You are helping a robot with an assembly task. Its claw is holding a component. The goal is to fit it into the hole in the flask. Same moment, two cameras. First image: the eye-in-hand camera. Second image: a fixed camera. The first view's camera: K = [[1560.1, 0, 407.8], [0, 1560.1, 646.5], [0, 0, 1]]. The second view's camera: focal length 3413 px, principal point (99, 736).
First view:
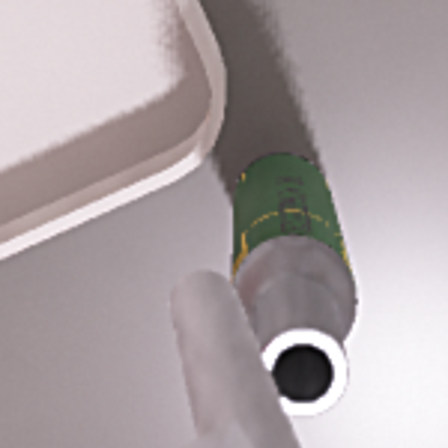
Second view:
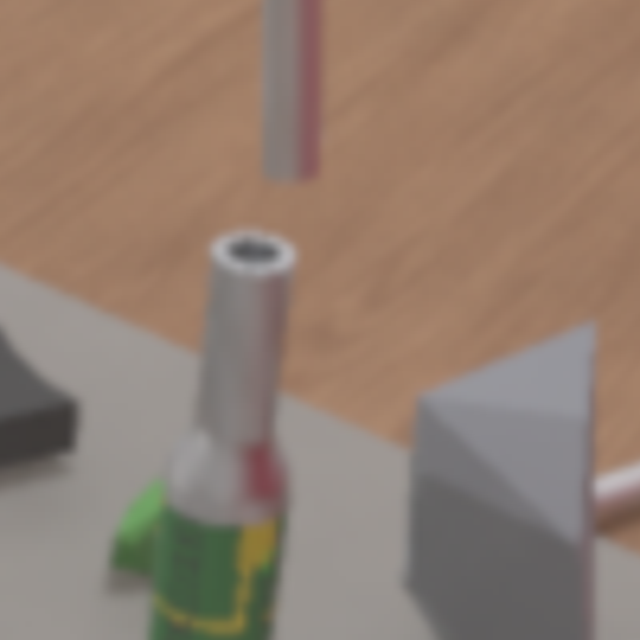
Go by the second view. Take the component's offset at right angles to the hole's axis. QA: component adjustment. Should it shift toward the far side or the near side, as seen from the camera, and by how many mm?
Far side, 20 mm
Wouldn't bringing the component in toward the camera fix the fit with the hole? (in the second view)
No
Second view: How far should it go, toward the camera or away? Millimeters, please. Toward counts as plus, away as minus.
-20 mm
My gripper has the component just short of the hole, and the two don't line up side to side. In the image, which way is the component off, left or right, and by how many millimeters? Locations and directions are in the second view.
Right, 4 mm
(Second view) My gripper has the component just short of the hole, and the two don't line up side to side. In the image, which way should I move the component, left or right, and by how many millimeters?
Left, 4 mm
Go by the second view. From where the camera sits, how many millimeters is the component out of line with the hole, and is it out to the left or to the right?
4 mm, to the right
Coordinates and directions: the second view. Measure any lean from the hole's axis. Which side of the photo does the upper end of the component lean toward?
The left.
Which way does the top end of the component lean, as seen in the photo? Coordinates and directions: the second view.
Left
